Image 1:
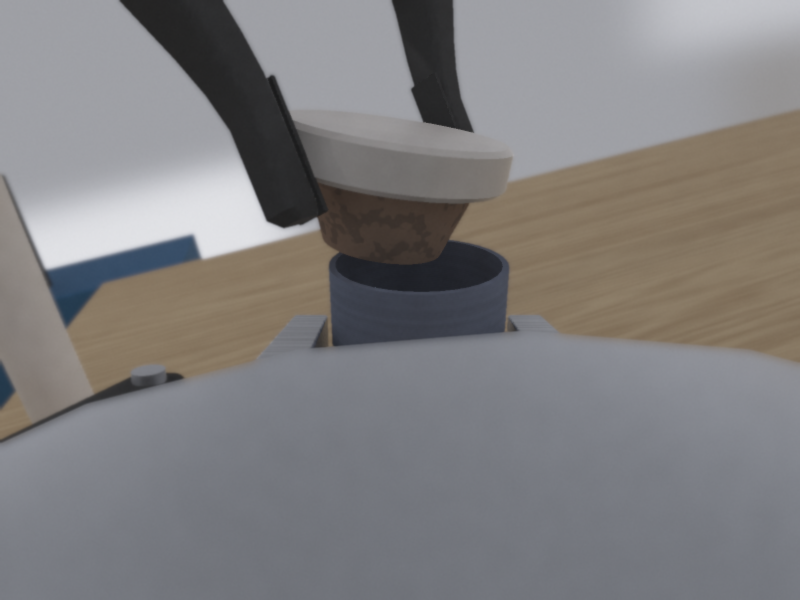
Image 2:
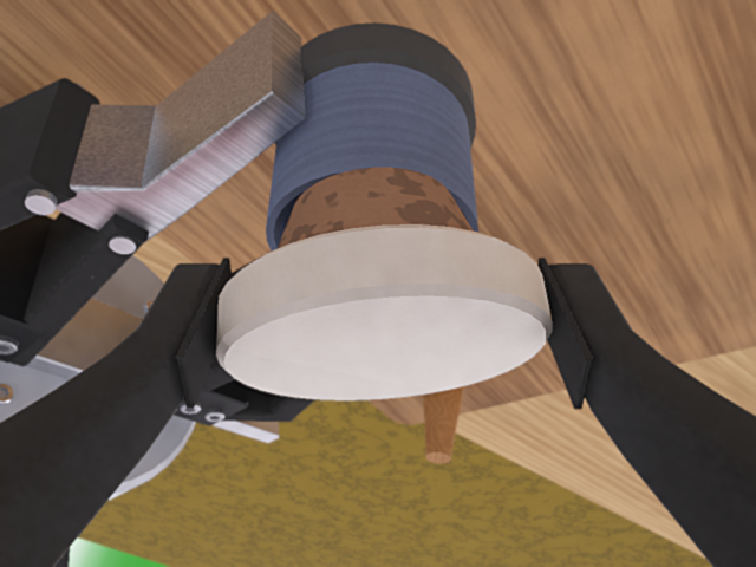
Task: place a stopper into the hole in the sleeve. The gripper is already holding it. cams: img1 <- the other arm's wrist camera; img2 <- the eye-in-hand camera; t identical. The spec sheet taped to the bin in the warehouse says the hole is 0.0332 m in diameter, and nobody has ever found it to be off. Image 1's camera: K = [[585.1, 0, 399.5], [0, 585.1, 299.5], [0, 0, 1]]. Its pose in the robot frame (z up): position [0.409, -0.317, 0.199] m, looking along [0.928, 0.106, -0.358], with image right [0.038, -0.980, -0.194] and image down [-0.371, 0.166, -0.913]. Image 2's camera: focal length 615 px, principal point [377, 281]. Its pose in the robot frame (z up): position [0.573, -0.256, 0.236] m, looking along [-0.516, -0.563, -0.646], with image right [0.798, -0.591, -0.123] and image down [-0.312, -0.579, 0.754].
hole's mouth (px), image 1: [418, 262]
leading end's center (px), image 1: [381, 243]
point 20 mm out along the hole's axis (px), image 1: [419, 160]
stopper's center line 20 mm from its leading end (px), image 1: [395, 146]
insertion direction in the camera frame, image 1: [0.00, 0.93, 0.37]
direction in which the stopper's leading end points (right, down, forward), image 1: [-0.15, 0.92, 0.38]
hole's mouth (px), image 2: [372, 241]
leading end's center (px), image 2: [373, 214]
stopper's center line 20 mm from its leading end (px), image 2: [384, 336]
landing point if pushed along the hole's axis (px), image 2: [373, 204]
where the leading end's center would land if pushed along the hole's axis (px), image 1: [381, 252]

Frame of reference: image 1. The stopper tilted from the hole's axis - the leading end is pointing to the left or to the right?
left

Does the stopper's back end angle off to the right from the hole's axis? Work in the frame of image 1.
yes

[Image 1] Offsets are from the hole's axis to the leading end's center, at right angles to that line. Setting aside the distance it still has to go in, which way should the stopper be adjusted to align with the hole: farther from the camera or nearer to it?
Nearer

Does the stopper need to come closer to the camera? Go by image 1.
Yes.

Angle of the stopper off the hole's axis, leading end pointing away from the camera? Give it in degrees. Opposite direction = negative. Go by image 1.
1
